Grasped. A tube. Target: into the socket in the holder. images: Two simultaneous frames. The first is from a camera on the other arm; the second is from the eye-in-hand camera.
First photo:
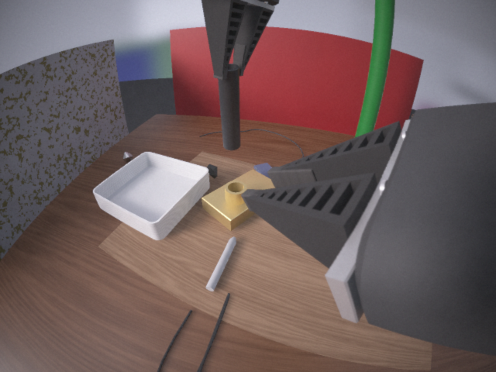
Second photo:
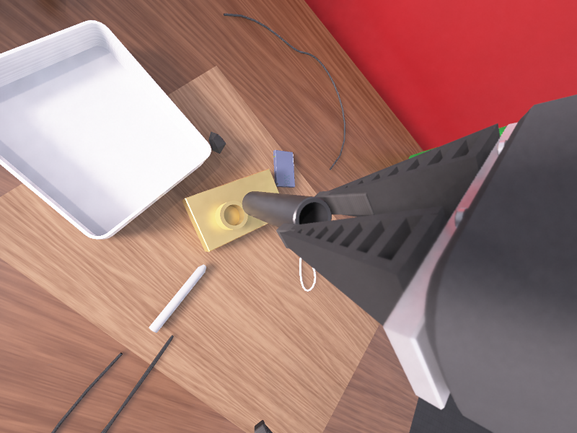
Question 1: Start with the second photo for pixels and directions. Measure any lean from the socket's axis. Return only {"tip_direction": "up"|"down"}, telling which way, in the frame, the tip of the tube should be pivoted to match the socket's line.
{"tip_direction": "down"}
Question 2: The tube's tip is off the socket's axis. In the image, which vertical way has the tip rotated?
Up
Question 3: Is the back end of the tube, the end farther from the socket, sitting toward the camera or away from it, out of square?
Toward the camera
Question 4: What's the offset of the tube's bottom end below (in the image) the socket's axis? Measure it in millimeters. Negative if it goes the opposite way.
-5
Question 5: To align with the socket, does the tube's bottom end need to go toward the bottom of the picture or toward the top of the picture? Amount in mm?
Down, 5 mm
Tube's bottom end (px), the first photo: (231, 144)
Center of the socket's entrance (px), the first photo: (235, 187)
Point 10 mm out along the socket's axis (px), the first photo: (235, 181)
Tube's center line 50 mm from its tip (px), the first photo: (230, 110)
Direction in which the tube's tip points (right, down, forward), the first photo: [-0.01, 0.63, 0.78]
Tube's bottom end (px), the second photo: (254, 203)
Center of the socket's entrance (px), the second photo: (234, 214)
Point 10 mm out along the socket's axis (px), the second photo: (237, 214)
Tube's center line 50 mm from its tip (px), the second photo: (275, 209)
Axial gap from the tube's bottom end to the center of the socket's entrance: 64 mm
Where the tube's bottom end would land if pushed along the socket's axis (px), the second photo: (230, 211)
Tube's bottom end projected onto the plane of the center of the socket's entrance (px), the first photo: (232, 186)
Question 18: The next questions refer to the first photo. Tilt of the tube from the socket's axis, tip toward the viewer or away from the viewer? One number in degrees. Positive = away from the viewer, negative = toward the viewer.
13
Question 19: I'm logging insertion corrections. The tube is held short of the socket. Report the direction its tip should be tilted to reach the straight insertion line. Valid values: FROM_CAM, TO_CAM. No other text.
TO_CAM
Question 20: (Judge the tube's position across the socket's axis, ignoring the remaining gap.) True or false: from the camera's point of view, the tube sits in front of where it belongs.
False
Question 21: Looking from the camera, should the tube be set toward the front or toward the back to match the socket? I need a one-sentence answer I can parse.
It should be set toward the front.
